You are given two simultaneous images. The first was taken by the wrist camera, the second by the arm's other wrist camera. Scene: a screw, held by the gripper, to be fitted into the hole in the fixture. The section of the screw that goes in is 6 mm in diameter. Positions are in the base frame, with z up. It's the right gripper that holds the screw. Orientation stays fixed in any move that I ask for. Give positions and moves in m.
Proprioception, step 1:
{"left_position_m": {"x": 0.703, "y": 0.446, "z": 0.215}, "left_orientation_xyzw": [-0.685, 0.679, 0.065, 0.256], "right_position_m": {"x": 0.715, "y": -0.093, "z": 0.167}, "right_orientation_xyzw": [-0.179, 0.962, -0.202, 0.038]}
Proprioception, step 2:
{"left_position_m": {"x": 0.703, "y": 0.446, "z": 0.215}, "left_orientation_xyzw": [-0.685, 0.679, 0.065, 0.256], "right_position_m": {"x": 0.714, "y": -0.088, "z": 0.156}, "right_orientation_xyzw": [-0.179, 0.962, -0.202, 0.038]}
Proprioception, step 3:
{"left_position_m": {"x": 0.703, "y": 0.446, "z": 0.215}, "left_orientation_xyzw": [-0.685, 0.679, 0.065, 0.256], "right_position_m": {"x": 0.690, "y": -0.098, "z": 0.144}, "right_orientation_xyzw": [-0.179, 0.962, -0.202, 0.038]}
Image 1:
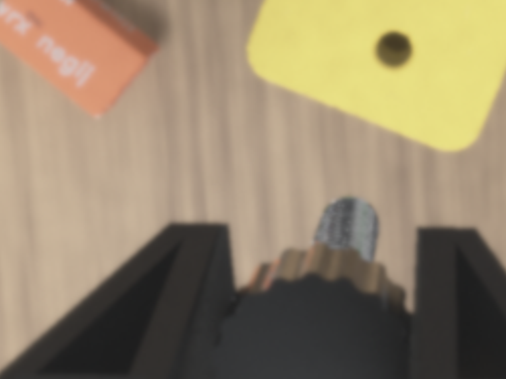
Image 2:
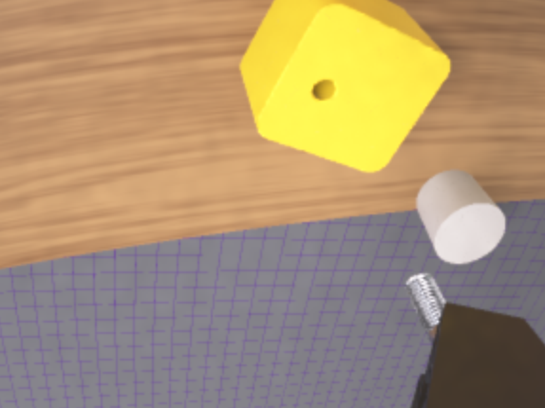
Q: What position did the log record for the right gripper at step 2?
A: {"x": 0.714, "y": -0.088, "z": 0.156}
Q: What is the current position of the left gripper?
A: {"x": 0.703, "y": 0.446, "z": 0.215}
